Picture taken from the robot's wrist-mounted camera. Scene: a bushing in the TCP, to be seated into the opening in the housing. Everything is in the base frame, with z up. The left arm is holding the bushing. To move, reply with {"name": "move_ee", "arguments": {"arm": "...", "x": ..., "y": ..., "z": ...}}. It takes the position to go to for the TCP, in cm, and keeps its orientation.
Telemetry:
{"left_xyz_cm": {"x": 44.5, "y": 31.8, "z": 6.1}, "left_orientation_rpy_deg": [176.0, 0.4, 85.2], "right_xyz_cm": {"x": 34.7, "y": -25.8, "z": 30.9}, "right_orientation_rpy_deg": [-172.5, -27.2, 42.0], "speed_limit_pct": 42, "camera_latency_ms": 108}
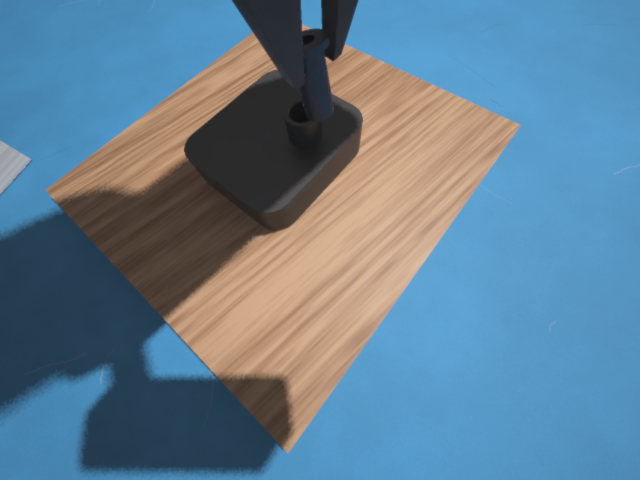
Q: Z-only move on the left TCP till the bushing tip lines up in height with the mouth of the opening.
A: {"name": "move_ee", "arguments": {"arm": "left", "x": 44.5, "y": 31.8, "z": 5.4}}
